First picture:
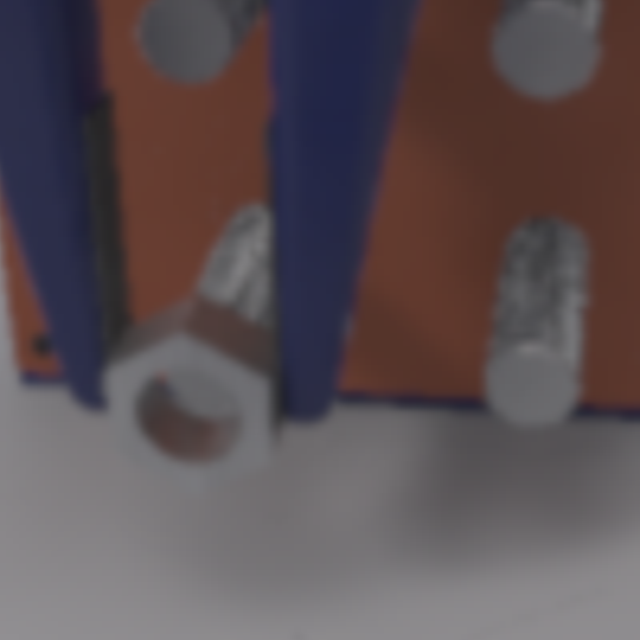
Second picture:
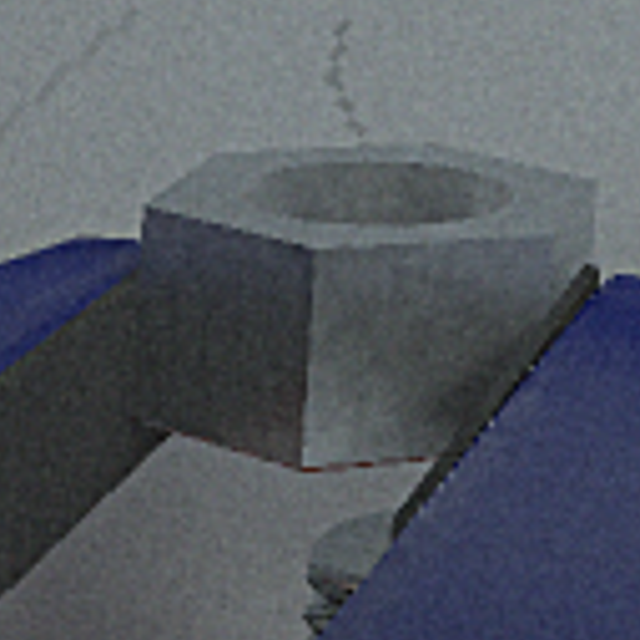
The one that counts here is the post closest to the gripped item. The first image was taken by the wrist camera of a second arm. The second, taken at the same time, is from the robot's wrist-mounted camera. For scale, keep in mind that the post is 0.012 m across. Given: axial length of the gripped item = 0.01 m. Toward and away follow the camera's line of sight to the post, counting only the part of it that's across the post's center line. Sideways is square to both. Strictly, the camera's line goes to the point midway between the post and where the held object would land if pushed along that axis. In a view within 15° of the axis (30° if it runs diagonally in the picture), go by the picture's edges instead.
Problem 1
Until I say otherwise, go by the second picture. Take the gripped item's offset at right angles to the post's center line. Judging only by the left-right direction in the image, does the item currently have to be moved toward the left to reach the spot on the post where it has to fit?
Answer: No
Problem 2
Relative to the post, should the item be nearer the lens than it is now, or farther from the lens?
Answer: Farther
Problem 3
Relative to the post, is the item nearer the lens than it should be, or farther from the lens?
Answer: Nearer
